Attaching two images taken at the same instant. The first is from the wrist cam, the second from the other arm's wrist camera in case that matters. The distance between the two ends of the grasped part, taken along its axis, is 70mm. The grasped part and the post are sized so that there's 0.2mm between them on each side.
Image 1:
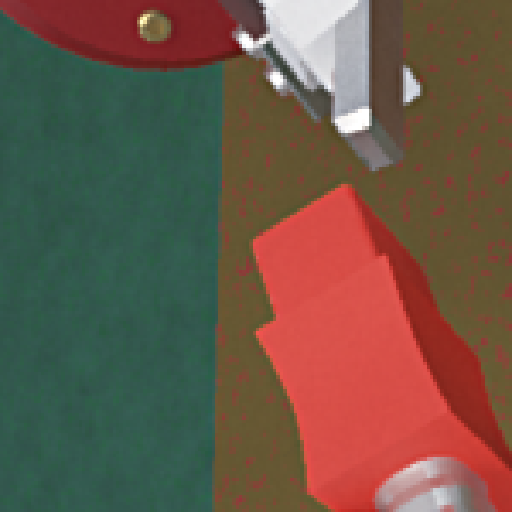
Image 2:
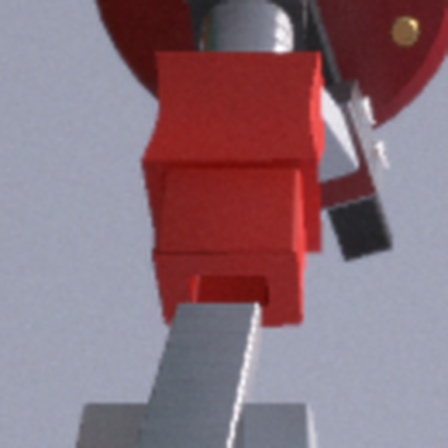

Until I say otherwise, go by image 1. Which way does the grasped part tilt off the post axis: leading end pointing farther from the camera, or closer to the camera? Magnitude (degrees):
7° farther
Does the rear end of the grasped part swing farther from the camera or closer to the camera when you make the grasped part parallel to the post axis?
Farther
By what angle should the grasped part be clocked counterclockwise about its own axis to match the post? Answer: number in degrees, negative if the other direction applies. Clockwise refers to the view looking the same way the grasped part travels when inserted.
-1
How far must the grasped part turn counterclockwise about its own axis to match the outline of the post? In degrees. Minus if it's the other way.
-1
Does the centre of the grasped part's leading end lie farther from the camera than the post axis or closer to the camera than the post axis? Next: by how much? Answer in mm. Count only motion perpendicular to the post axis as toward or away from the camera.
3 mm farther
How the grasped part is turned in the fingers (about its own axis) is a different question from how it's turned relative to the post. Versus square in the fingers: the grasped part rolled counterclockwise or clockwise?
Counterclockwise
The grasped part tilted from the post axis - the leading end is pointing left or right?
Left
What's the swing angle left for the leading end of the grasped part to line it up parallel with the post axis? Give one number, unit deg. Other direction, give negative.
-16
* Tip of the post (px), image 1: x=369, y=148
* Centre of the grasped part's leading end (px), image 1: x=339, y=255
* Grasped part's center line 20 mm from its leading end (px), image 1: x=389, y=383
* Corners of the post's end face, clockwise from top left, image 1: x=338, y=131, x=366, y=121, x=399, y=165, x=372, y=174
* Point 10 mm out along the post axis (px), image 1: x=369, y=214
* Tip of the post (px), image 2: x=220, y=316
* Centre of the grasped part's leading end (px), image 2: x=229, y=291
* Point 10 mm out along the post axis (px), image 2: x=231, y=273
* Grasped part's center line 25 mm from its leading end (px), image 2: x=239, y=153
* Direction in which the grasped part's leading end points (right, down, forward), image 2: [0.03, 0.80, -0.60]
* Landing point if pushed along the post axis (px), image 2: x=215, y=351
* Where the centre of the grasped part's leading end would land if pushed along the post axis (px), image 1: x=340, y=164
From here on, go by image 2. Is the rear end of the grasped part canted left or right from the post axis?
Left
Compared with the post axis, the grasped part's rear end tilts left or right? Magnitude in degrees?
7° left
